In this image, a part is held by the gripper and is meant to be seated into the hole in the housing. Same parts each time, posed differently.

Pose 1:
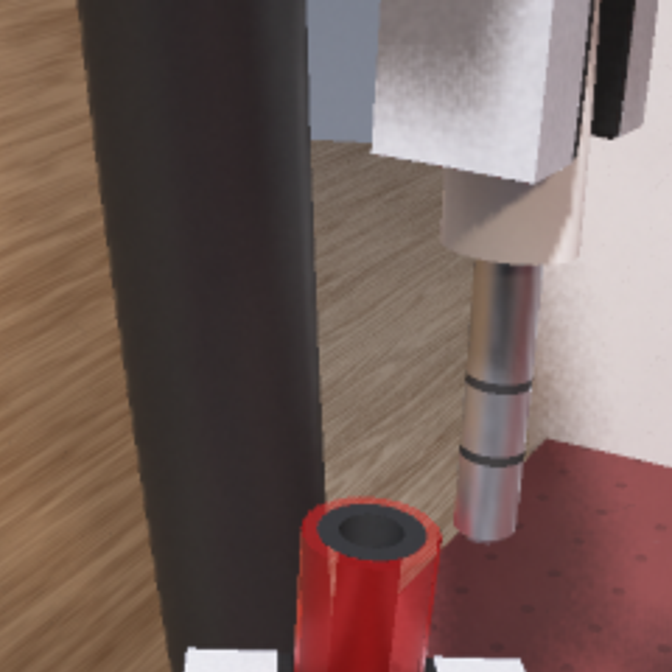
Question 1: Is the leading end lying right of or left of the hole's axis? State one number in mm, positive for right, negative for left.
11.2
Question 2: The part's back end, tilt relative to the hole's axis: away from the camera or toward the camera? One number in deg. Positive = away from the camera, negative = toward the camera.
1
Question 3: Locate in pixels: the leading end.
x=483, y=533

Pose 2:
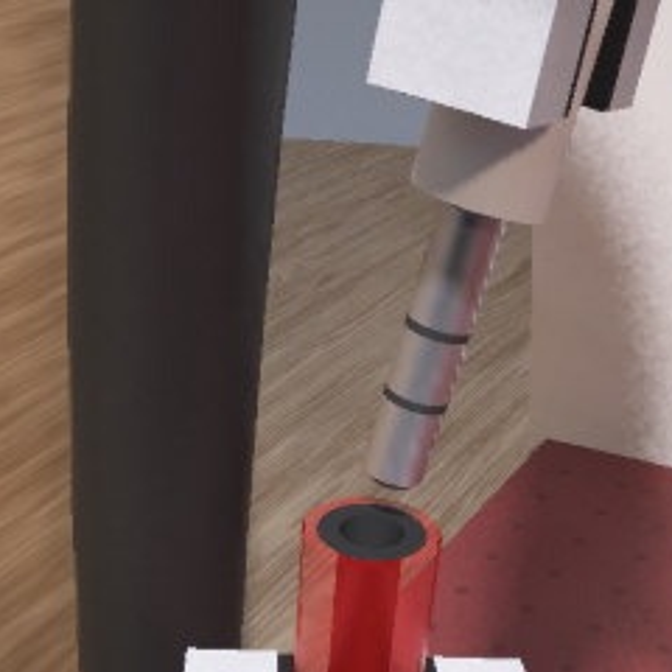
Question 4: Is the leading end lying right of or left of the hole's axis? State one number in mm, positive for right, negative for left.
1.3
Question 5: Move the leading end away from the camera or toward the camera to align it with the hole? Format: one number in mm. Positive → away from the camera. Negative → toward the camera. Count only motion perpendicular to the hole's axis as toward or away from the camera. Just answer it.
-3.2
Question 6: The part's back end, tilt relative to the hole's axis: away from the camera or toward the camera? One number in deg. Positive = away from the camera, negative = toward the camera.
2
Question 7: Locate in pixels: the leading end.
x=390, y=478

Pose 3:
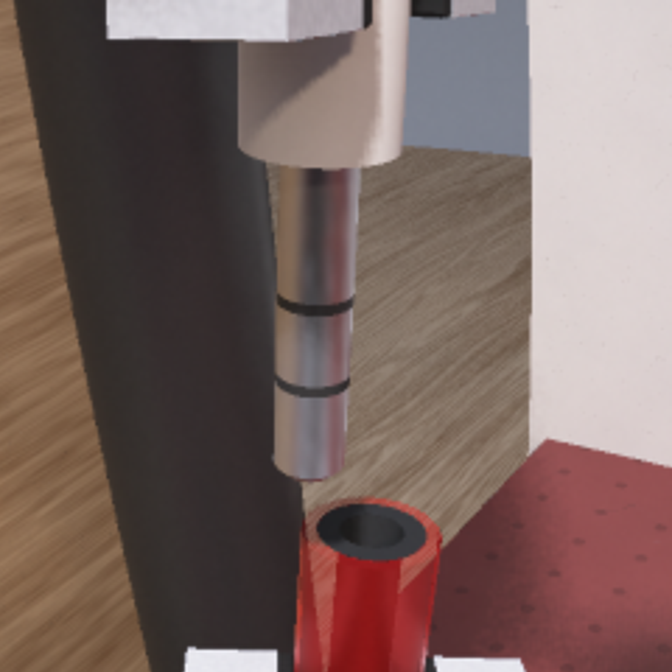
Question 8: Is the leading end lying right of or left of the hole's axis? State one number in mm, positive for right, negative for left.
-6.4
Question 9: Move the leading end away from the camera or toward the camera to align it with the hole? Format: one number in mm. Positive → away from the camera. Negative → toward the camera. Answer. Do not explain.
8.1
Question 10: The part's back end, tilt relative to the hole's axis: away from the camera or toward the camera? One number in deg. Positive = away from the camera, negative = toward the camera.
-4
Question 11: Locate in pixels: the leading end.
x=308, y=469

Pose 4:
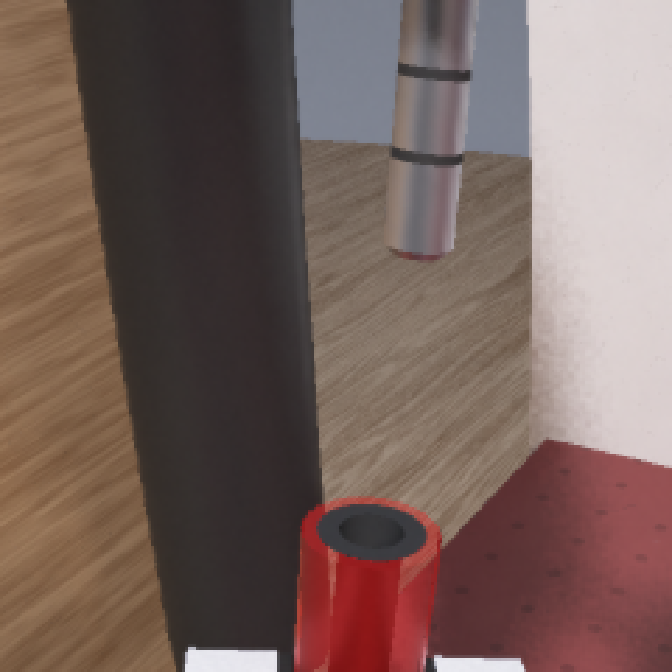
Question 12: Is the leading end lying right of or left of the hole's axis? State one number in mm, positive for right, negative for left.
1.9
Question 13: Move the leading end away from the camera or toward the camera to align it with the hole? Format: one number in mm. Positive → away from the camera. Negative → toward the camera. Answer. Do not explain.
-1.7
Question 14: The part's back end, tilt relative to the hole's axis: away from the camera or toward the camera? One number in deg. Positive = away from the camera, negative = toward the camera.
2
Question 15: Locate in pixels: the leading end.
x=416, y=254

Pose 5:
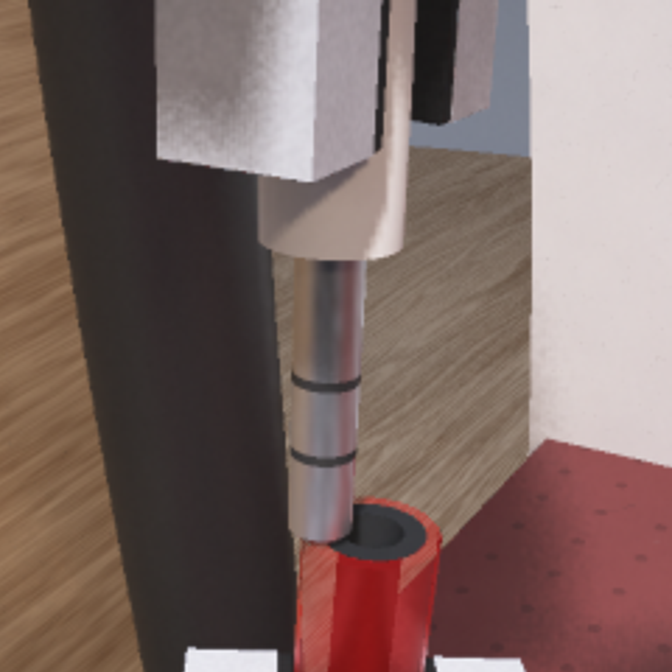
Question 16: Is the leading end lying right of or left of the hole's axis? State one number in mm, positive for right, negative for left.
-5.2
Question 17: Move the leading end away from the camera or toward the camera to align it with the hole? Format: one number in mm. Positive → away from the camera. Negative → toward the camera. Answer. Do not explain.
1.6
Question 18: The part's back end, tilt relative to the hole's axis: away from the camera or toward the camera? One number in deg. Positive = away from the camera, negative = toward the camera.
1
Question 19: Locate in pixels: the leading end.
x=319, y=533

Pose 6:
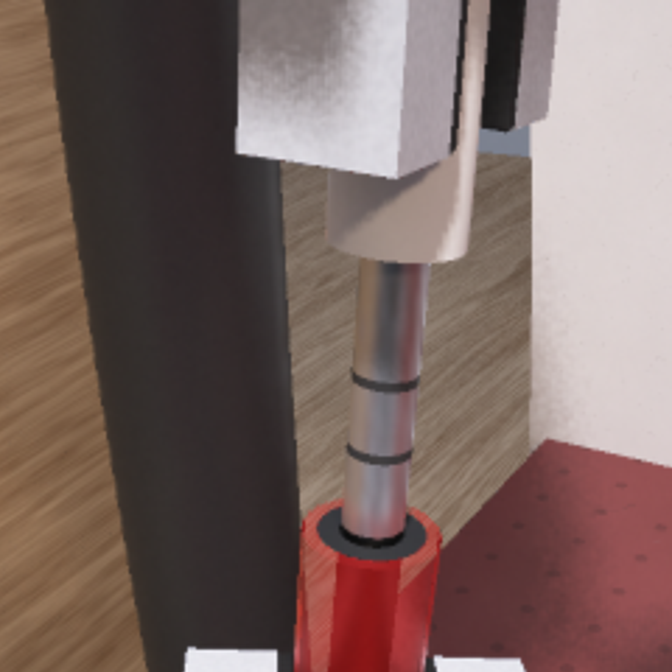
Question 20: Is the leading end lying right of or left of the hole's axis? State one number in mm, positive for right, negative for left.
0.0
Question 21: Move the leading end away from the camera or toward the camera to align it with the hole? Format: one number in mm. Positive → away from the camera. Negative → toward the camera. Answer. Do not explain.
0.0
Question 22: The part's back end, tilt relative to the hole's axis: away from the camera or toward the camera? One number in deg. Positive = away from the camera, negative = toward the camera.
0
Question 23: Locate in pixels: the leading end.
x=372, y=530
